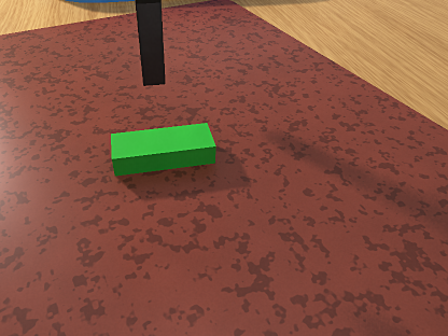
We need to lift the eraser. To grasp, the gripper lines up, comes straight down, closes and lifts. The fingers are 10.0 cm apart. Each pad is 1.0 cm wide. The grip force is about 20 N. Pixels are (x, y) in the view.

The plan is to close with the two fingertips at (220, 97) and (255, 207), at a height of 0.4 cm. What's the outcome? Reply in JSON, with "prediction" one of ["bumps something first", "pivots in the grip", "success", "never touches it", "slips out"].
{"prediction": "never touches it"}
